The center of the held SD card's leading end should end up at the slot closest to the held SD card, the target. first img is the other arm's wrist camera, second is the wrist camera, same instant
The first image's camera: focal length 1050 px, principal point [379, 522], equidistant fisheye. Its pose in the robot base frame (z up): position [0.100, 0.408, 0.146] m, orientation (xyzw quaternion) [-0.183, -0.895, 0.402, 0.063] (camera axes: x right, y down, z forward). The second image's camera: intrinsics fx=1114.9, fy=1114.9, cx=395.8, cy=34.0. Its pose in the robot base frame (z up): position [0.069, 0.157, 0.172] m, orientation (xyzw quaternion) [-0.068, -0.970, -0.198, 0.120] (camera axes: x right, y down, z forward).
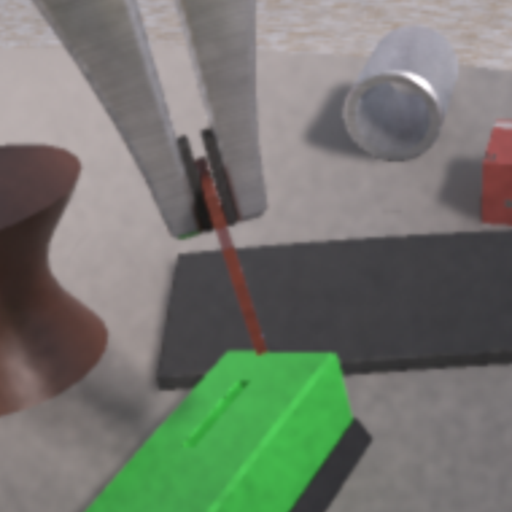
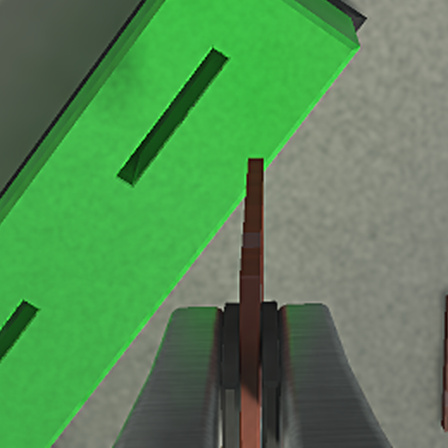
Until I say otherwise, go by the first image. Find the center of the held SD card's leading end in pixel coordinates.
[254, 327]
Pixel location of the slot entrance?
[217, 412]
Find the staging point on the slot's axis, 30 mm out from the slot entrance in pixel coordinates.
[175, 284]
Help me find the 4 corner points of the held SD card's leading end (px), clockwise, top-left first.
[241, 304], [251, 301], [268, 353], [256, 357]
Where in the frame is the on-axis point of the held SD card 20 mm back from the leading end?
[223, 234]
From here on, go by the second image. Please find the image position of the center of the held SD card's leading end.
[255, 240]
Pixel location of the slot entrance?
[171, 117]
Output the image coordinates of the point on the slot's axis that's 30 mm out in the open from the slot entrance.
[155, 202]
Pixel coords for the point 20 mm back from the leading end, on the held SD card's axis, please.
[252, 318]
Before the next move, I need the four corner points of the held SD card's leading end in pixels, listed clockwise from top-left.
[247, 157], [264, 157], [263, 319], [247, 319]
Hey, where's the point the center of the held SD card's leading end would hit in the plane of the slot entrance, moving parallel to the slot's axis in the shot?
[255, 178]
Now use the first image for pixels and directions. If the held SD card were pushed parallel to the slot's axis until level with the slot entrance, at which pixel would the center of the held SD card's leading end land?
[280, 417]
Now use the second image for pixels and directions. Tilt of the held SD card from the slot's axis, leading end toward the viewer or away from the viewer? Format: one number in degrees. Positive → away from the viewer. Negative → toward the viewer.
-0.7
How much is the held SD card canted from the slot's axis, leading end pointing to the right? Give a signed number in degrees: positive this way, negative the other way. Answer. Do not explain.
1.3
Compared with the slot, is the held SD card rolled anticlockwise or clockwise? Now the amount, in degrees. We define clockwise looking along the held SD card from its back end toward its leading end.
Anticlockwise, 35.7°
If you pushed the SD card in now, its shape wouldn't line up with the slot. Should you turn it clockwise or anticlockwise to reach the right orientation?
Turn it clockwise.
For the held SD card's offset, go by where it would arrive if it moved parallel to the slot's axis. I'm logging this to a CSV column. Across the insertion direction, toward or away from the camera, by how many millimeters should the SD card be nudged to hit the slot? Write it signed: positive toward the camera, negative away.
9
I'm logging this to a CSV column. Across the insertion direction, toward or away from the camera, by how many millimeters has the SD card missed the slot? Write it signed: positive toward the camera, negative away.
-9
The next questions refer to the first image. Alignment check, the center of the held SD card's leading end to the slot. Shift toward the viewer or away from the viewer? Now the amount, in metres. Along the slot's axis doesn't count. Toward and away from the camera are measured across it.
Away, 0.010 m
